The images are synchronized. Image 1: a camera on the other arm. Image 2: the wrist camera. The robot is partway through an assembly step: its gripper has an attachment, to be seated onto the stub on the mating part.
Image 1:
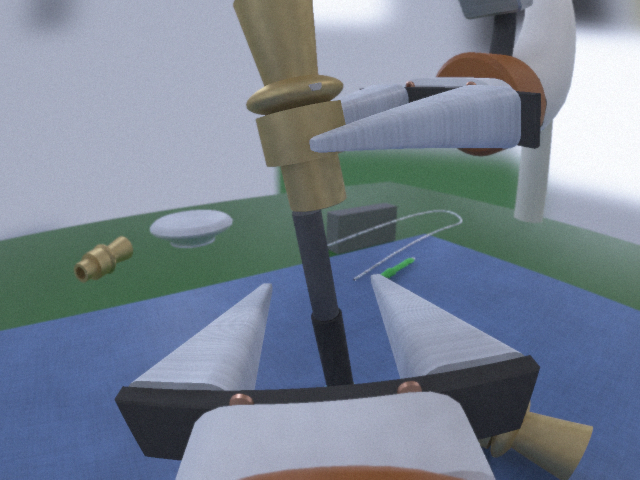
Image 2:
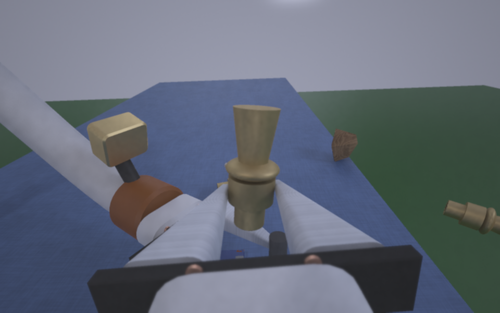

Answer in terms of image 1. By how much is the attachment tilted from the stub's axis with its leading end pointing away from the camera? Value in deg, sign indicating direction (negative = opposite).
-4
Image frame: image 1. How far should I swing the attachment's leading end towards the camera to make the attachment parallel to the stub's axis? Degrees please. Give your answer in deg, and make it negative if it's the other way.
-4
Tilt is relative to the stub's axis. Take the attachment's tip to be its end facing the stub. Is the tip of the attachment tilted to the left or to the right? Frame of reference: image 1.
The tip is tilted to the right.
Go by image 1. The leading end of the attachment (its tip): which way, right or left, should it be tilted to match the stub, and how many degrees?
Left, 2°
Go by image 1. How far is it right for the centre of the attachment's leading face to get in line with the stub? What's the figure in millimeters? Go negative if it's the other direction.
-4.9
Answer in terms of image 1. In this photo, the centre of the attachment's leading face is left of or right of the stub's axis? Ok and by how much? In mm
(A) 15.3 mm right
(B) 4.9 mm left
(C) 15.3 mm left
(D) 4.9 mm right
D
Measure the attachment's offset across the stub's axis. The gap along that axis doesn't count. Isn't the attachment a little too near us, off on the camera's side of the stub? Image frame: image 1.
Yes
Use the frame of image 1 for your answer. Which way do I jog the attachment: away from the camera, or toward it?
away
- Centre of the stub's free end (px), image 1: (306, 210)
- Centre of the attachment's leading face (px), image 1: (318, 203)
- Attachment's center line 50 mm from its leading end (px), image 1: (285, 55)
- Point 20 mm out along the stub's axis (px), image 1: (296, 160)
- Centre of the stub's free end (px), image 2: (278, 236)
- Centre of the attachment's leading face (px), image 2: (248, 222)
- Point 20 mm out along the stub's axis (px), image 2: (279, 208)
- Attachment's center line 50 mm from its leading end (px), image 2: (254, 145)
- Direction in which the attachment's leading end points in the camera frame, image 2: [-0.06, 0.95, 0.30]
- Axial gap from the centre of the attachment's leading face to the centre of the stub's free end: 7.5 mm
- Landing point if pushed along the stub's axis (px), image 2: (249, 232)
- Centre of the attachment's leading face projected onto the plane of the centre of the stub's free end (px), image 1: (322, 223)
